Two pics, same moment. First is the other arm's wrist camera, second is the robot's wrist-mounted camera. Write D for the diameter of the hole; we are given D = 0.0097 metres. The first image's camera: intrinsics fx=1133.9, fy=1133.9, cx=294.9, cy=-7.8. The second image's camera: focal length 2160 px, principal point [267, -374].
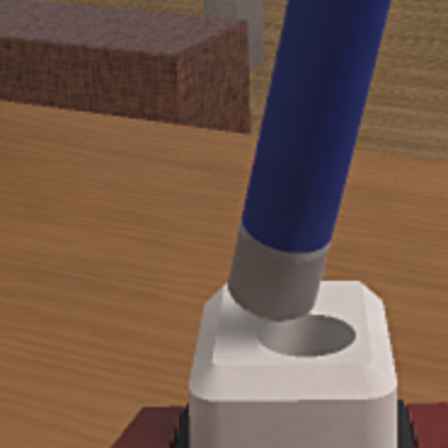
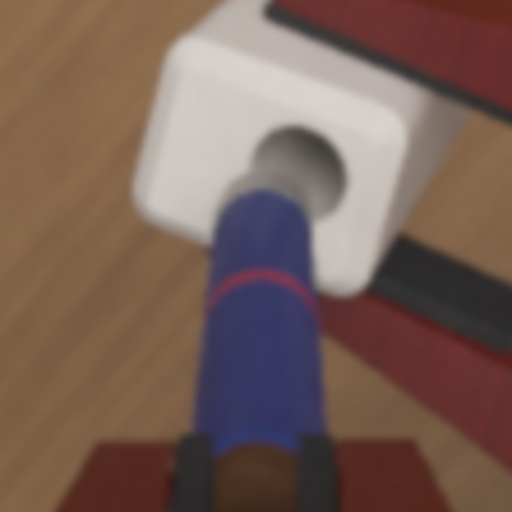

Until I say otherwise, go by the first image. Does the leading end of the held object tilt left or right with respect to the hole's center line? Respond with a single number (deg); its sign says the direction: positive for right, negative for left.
-12
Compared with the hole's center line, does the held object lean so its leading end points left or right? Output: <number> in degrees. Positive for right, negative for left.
-12
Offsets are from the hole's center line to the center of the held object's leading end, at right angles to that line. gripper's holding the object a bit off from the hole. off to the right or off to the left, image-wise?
to the left
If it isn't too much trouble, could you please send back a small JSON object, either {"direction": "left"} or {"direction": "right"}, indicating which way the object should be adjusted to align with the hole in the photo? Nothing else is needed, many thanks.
{"direction": "right"}
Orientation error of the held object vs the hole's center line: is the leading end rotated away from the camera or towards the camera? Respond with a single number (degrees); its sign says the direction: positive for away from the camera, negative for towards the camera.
+14
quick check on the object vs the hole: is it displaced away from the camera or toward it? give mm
away from the camera, 1.7 mm
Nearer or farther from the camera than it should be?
farther
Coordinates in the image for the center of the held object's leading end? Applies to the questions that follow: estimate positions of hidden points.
[270, 298]
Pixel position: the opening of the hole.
[307, 334]
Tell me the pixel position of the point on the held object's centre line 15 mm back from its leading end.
[299, 170]
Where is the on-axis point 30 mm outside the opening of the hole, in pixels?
[302, 34]
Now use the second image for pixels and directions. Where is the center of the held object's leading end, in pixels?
[263, 215]
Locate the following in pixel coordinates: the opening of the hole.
[298, 174]
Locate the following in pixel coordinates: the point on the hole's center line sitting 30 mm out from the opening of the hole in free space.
[194, 305]
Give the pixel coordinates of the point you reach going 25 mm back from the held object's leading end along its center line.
[261, 291]
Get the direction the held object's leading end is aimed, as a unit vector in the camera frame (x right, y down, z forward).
[0.00, 0.03, 1.00]
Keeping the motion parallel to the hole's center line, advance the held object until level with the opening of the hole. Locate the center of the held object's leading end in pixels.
[273, 203]
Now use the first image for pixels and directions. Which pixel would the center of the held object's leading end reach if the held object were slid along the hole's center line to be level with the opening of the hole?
[270, 328]
